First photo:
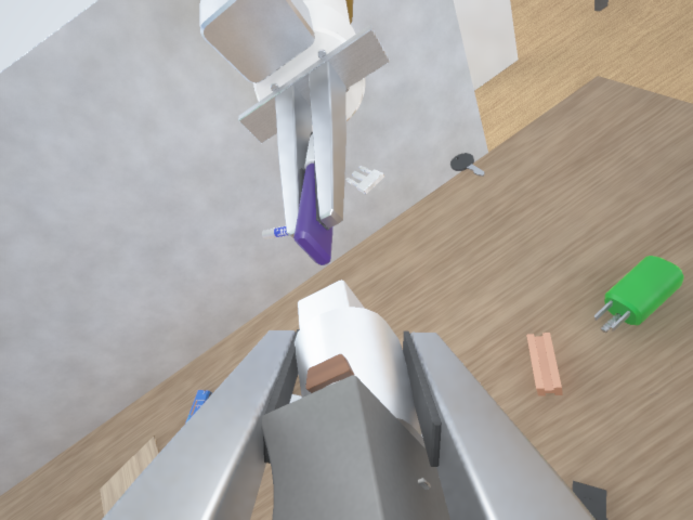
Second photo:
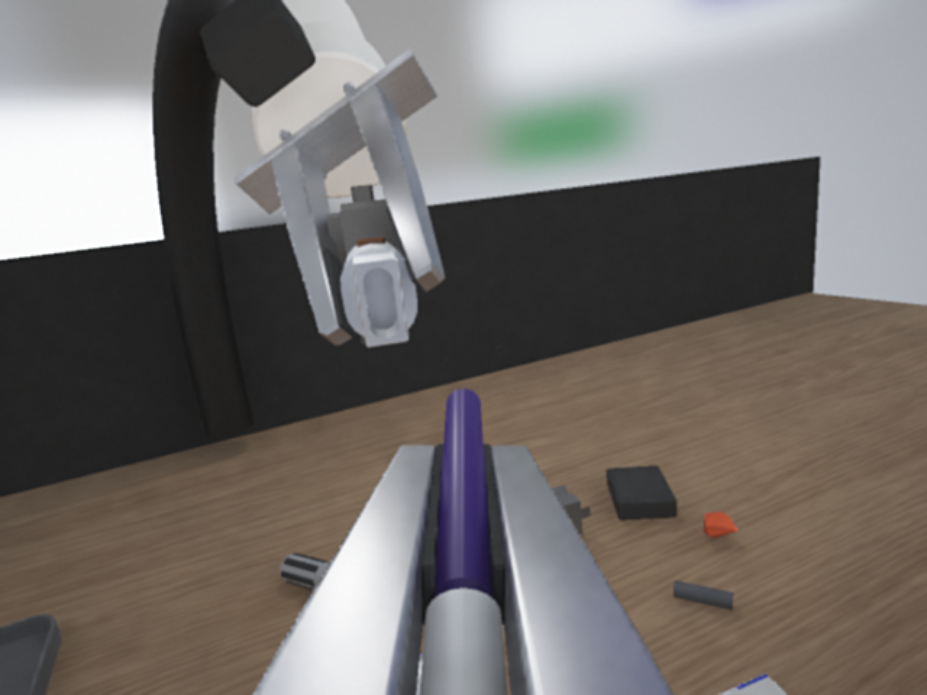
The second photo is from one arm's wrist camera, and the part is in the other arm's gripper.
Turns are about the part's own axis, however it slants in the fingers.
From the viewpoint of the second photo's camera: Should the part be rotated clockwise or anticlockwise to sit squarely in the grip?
Anticlockwise

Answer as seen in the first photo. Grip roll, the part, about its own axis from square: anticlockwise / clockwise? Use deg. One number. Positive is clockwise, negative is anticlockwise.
-28

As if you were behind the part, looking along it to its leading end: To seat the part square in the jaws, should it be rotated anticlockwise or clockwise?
Clockwise

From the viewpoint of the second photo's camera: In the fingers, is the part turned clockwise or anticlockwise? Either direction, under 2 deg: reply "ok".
Clockwise

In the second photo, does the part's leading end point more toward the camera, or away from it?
Toward
